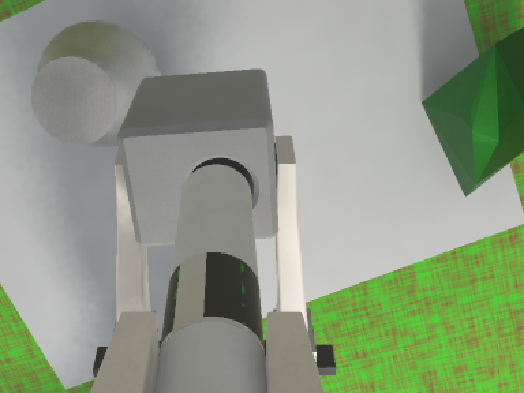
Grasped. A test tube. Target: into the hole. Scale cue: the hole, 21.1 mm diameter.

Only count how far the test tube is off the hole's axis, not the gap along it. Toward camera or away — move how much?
10.9 mm away from the camera.
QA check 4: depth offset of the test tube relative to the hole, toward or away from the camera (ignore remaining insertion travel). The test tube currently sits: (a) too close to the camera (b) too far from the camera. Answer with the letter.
a
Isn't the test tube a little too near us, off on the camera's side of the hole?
Yes
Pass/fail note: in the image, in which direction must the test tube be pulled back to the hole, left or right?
Right
